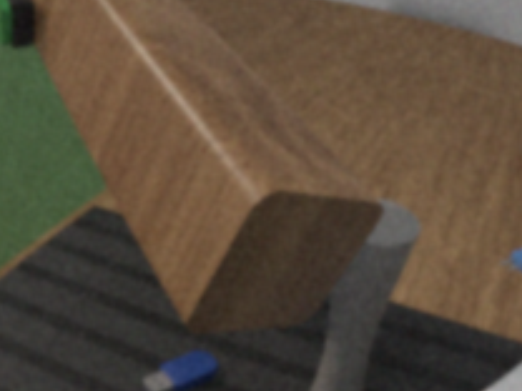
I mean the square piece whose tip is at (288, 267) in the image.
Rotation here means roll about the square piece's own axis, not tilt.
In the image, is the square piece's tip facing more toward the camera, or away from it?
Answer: Toward
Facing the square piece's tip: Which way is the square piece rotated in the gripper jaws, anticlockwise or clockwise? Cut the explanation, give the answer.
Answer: Clockwise
